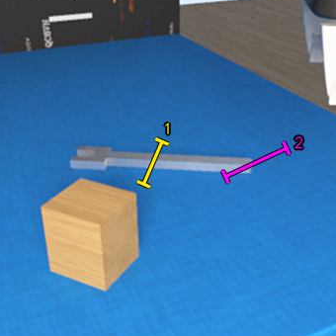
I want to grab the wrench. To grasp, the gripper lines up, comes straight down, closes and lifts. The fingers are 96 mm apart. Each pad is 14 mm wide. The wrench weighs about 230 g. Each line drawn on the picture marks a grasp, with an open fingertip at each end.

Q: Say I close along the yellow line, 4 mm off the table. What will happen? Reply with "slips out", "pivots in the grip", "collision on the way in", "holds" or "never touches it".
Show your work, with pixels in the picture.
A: Open fingertips: [143, 184] and [162, 141]
Way in: clear.
The fingers overlap it by 5 mm from their tips.
Width at the pads: 15 mm
Once gripped, the pads press on it head-on.
Weight: about 230 g
Center of mass: [154, 160], 1 mm horizontally from the middle of where it's gripped
The pads can hold that.
Answer: holds
